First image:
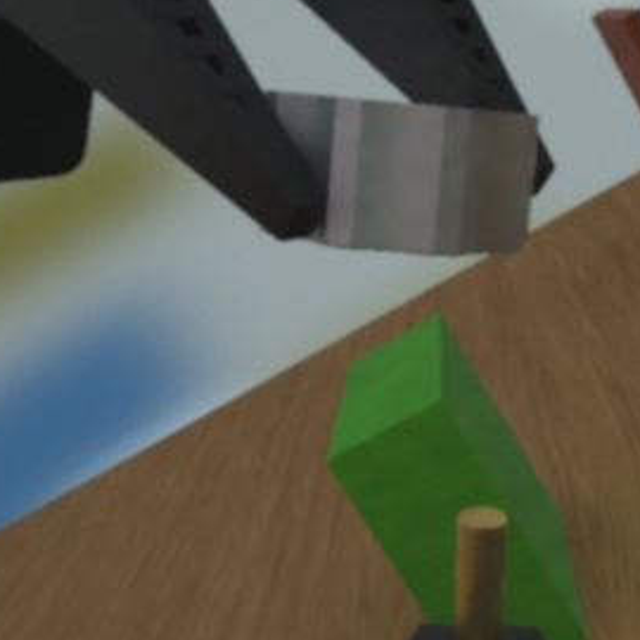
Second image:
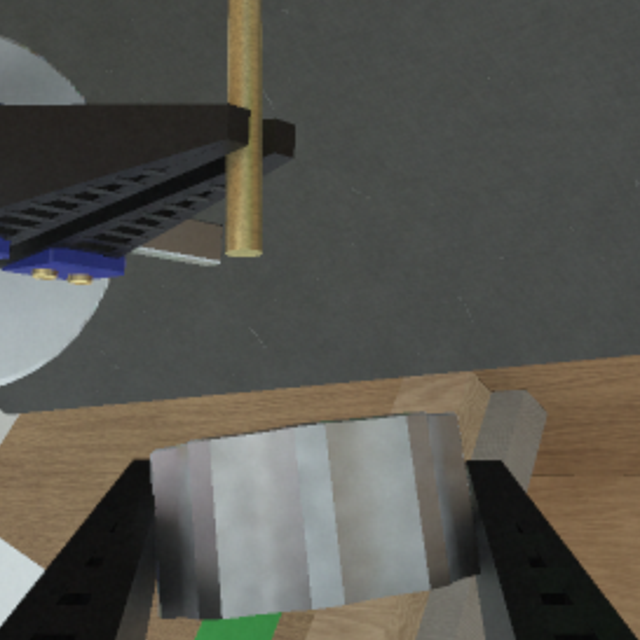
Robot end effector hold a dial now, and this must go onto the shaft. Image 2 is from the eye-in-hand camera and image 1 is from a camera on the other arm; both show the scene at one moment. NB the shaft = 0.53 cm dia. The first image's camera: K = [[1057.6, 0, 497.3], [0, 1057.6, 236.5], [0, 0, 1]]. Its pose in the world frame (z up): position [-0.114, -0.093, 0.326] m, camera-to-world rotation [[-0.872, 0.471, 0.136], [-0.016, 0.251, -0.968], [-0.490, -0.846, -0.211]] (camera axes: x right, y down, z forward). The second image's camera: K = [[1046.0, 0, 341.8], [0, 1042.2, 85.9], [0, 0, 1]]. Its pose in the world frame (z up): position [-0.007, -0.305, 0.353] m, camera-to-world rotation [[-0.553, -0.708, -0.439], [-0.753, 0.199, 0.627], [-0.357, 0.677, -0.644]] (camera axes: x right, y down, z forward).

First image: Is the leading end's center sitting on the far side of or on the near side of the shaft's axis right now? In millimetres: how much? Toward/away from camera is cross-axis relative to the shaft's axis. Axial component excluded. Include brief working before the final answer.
The first image: leading end at (392, 234), shaft at (482, 517)
The second image: leading end at (305, 433), shaft at (243, 253)
Let g be the gap along the axis, d the offset away from the first image's camera, and s the offset to the right in the first image
s ≈ -11.0 mm
In the first image it looks 33.9 mm out along the axis: 0.9 g + 0.43 d + 0.02 s = 33.9
In the second image it looks 7.0 mm across the axis (right is positive): 0.64 d + 0.77 s = 7.0
Solving: g = 26.4 mm, d = 24.2 mm
Final answer: 24.2 mm to the far side
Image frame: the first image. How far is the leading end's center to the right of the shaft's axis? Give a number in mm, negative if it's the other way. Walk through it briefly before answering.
Leading end at (392, 234), shaft at (482, 517)
Gap along the axis ≈ 26.4 mm
Pushed straight on, it lands at (390, 434)
Its miss has a component of 93.0 px left
Scale that way ≈ 8.44 px/mm
Offset = 93.0 / 8.44 = 11.0 mm
Final answer: -11.0
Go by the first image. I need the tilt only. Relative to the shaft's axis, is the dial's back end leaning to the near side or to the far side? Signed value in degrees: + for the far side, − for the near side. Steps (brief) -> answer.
If it were straight, the dial would be seen about 79° from end-on
It's seen about 83° from end-on
Its back end leans 83 - 79 = 4° to the far side, so its leading end points to the near side
Final answer: 4
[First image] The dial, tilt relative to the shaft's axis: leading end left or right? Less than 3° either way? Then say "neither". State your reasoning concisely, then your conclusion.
Leading end at (392, 234)
10 mm back along its center line: (399, 154)
If it were straight, that would be at (393, 154)
The difference has a component of 5.4 px right
At about 8.13 px/mm, that's 5.4 / 8.13 = 0.7 mm
Its back end leans asin(0.7 / 10) = 4° that way, so its leading end points left
Final answer: Left
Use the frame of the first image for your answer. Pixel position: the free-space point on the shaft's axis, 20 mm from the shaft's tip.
(487, 339)
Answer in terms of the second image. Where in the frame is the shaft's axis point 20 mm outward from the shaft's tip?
(243, 397)
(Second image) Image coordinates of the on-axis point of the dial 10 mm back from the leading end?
(315, 528)
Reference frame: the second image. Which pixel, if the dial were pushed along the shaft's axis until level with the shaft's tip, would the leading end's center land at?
(301, 206)
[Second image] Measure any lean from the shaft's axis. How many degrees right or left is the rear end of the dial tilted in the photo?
5° right.
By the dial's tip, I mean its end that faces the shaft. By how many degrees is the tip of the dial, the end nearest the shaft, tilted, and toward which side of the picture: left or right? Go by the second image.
5° to the left
